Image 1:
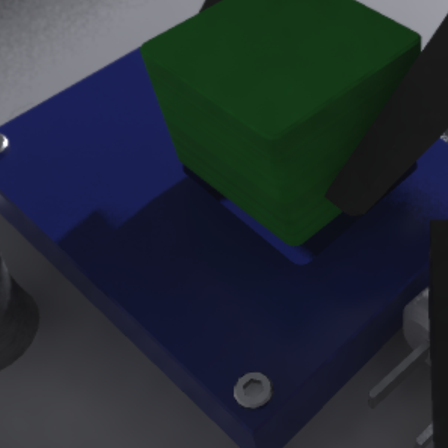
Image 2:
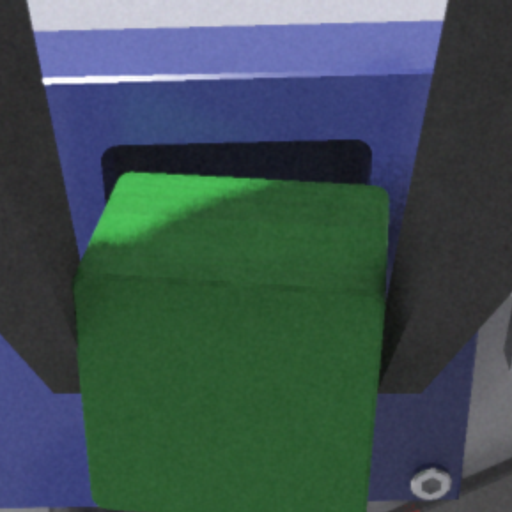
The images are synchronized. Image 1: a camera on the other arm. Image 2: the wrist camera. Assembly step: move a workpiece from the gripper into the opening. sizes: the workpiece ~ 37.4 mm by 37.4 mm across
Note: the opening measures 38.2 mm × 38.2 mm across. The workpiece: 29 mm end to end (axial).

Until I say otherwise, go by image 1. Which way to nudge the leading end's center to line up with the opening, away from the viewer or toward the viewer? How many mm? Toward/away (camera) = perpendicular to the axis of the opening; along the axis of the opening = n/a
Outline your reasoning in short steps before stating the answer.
Image 1: leading end at [300, 153], opening at [301, 165]
Image 2: leading end at [251, 295], opening at [239, 262]
Let g be the gap along the axis, d the offset away from image 1's camera, and s the offset to the right in image 1
s ≈ -0.2 mm
In image 1 it looks 2.6 mm out along the axis: 0.64 g + 0.77 d = 2.6
In image 2 it looks 4.8 mm out along the axis: 0.49 g - 0.57 d - 0.66 s = 4.8
Solving: g = 6.8 mm, d = -2.3 mm
=> away, 2.3 mm
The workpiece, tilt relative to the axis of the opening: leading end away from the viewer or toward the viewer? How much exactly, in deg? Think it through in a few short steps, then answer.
If it were straight, the workpiece would be seen about 41° from end-on
It's seen about 46° from end-on
Its back end leans 46 - 41 = 5° away from the viewer, so its leading end points toward the viewer
=> toward, 5°
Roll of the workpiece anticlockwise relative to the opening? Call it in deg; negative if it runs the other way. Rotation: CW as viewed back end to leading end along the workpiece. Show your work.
Across its leading end, its midline runs from [233, 201] to [360, 111]
Matched to the opening, that would run from [235, 202] to [358, 110]
So it's rolled about 2° clockwise
=> -2
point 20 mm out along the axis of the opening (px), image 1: [298, 101]
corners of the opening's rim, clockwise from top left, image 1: [176, 166], [302, 80], [422, 164], [301, 269]
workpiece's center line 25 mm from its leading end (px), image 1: [283, 56]
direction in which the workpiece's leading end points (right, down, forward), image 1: [0.00, 0.63, 0.77]
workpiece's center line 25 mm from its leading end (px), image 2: [229, 395]
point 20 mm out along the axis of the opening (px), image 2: [239, 335]
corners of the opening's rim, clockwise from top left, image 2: [99, 145], [373, 138], [362, 364], [122, 369]
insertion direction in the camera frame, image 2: [0.00, -0.61, 0.79]
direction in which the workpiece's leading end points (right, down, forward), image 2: [0.12, -0.60, 0.79]
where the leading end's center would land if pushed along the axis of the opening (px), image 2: [250, 271]
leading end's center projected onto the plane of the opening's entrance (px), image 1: [301, 173]
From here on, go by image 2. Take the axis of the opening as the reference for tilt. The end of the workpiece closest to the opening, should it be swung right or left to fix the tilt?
It should be swung left.
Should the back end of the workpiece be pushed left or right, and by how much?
Right, 7°
